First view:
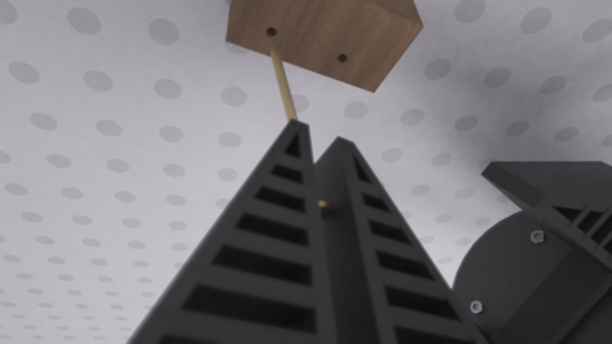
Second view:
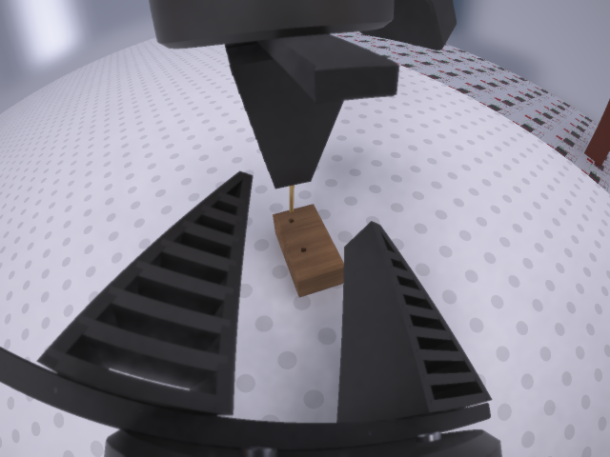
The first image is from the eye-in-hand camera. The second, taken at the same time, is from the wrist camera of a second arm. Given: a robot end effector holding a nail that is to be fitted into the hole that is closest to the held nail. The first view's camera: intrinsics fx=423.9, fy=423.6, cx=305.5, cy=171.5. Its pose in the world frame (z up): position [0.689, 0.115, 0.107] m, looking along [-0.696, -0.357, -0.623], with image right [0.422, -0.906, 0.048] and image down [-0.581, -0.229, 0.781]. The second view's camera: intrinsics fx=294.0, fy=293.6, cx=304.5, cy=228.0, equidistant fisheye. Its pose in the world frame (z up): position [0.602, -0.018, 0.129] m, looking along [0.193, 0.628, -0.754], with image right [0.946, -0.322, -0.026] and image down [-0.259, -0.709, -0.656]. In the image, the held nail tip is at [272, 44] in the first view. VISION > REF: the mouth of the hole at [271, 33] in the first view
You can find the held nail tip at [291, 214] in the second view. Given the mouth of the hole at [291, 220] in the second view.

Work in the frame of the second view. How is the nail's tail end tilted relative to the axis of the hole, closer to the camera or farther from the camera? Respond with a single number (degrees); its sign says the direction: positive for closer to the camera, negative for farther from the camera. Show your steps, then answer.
Tip at [291, 214]
20 mm back along its center line: [291, 190]
If it were straight, that would be at [289, 186]
The difference has a component of 4.3 px closer to the camera
At about 1.31 px/mm, that's 4.3 / 1.31 = 3.3 mm
Its tail end leans asin(3.3 / 20) = 9° that way, so its tip points farther from the camera
Final answer: 9

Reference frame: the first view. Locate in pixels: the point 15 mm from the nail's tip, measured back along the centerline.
[283, 84]

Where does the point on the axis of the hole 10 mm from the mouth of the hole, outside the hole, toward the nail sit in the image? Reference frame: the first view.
[271, 56]

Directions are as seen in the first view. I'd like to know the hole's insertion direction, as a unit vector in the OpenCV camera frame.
[-0.05, -0.78, 0.62]

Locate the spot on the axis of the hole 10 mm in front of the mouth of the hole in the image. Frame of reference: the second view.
[290, 208]

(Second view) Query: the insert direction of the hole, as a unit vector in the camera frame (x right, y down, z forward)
[0.03, 0.66, 0.75]

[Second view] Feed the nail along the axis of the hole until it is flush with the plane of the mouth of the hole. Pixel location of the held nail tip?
[291, 220]

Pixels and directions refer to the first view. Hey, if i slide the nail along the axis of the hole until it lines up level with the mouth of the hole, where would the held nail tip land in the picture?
[272, 32]

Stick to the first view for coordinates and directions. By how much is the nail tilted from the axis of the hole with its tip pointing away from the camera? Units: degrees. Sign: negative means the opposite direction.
-3

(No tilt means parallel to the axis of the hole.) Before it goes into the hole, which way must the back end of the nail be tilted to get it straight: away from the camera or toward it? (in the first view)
The back end must be tilted 3° toward the camera.

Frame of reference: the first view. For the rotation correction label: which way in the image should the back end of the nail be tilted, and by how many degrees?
Left, 10°

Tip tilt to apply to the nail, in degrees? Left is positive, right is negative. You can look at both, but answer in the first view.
-10°
